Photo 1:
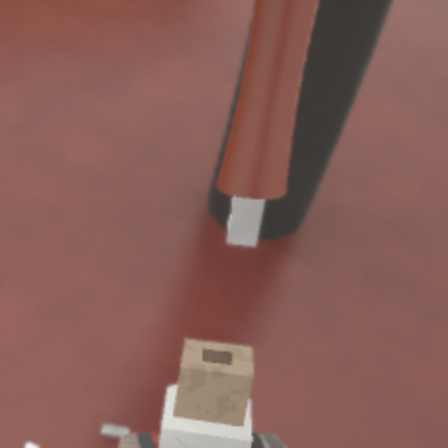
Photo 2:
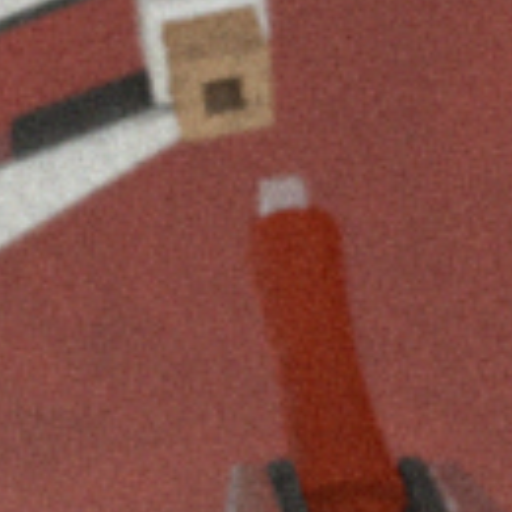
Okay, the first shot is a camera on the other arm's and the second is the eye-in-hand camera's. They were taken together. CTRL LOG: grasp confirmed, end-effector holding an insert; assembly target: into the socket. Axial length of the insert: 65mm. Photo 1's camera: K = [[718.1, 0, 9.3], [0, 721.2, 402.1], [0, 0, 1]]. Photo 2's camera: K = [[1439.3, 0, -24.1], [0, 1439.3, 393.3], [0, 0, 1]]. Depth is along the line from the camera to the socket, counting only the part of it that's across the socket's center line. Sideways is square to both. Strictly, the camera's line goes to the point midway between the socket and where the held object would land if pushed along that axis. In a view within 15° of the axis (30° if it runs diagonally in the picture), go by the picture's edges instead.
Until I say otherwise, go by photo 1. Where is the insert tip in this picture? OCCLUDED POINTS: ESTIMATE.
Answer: (240, 240)
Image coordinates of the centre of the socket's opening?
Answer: (217, 356)
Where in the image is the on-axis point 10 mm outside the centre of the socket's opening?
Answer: (229, 292)
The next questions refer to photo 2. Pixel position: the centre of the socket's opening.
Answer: (223, 96)
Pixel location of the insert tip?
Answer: (281, 193)
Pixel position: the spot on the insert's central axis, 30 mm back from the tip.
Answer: (329, 422)
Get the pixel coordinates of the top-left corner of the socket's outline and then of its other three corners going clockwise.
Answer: (201, 83), (243, 74), (245, 109), (204, 116)
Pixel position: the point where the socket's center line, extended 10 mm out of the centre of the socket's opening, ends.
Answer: (240, 153)
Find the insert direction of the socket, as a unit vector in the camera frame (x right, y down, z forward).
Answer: [-0.05, -0.73, 0.69]
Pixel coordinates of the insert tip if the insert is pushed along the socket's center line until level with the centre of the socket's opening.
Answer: (249, 94)
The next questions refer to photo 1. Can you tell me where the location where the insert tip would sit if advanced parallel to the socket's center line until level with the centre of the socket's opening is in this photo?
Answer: (220, 349)
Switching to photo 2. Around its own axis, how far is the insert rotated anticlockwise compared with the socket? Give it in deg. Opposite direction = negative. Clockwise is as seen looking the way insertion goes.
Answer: -1
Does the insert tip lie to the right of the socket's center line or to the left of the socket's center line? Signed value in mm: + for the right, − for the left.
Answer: +2.6
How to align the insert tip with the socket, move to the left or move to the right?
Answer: Left
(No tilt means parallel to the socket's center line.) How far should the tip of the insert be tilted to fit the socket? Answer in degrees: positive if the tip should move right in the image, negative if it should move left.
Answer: -4°
